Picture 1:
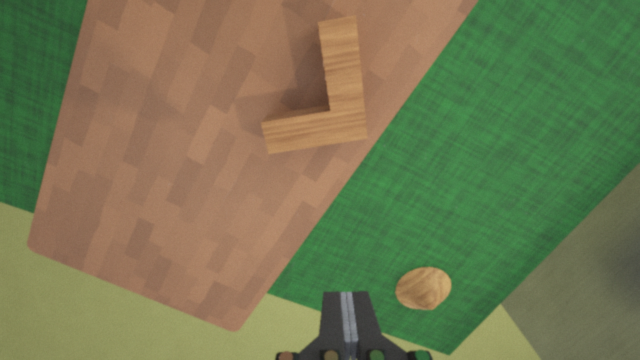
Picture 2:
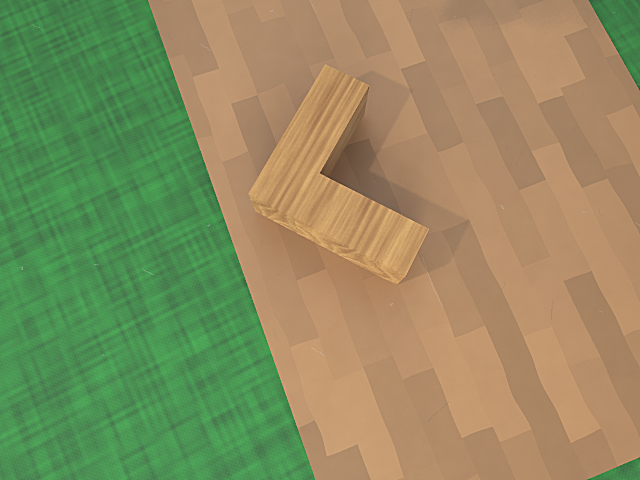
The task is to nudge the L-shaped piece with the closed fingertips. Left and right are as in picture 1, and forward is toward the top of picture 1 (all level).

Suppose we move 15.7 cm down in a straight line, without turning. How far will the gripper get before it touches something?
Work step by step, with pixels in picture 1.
Path of the gripper's tip: (345, 300) to (331, 169)
Height above the table: 13.9 cm to -1.8 cm
After 14.0 cm, a finger hits the table at (330, 171).
Answer: About 14.0 cm
